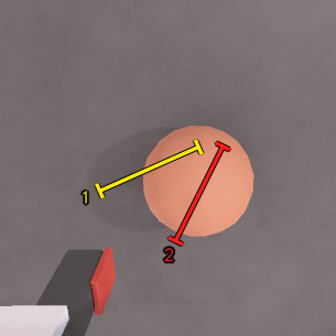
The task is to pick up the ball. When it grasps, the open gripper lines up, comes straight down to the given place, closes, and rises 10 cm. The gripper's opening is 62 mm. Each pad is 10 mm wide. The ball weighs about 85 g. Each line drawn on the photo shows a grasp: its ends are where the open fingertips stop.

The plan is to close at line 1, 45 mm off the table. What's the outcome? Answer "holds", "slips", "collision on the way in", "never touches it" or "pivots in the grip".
collision on the way in
